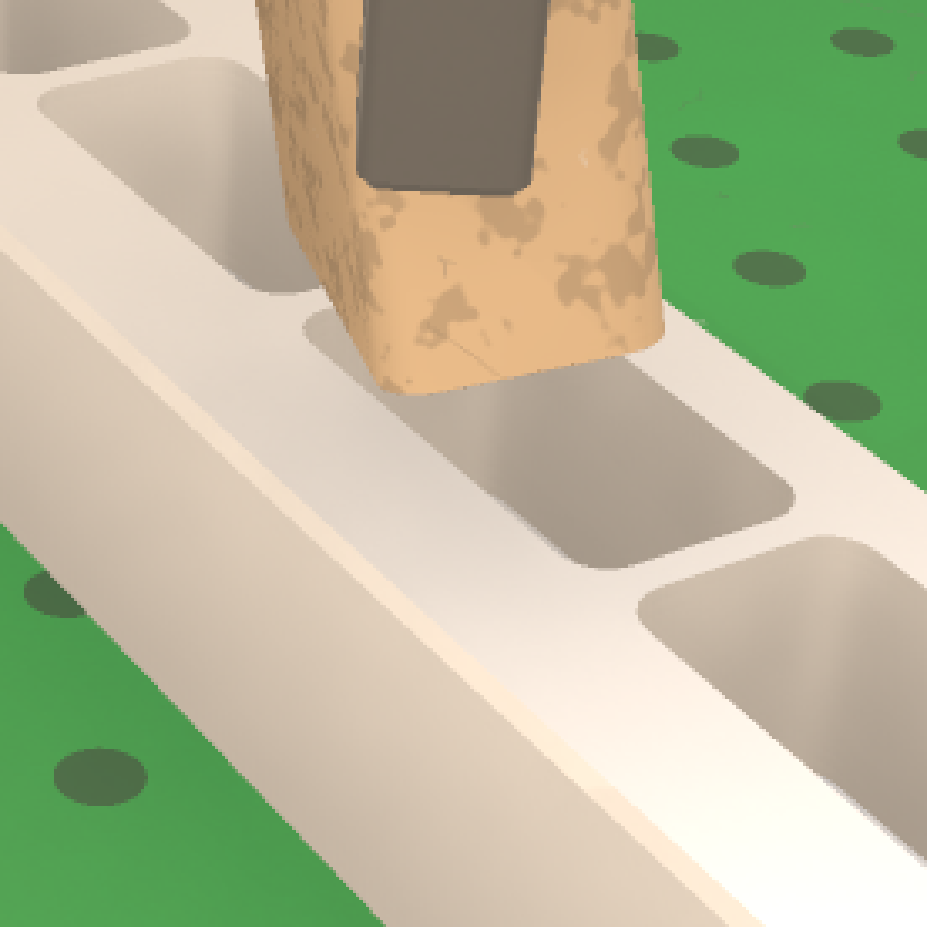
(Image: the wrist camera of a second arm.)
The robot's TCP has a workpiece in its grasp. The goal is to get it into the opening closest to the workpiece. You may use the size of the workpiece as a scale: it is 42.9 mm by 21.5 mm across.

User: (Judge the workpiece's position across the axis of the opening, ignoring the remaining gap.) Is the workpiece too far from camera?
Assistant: No
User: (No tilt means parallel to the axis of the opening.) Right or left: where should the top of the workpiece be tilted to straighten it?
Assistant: right
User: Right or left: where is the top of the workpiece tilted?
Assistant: left
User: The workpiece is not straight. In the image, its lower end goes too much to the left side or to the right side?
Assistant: right
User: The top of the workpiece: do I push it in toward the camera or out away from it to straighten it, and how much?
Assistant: In toward the camera, 7 degrees
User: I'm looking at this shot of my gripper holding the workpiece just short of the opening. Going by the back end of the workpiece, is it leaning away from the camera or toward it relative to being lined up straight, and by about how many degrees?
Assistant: Away from the camera, 7°
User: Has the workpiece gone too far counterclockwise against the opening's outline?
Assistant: No
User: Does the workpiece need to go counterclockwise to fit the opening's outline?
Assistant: Yes
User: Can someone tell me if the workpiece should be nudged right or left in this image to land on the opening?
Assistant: It should be nudged right.
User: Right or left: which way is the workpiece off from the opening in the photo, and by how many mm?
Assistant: Left, 7.1 mm
